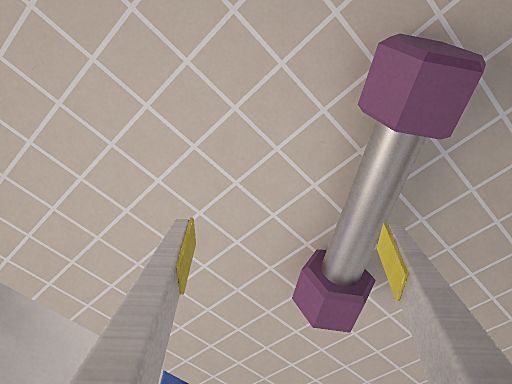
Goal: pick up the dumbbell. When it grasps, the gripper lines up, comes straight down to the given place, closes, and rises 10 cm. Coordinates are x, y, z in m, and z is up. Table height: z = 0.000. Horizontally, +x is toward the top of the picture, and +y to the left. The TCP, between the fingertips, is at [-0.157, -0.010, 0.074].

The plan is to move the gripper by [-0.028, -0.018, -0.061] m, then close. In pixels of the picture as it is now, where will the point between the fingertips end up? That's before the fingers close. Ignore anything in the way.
[311, 201]

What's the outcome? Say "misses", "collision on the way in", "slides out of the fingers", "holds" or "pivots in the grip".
collision on the way in
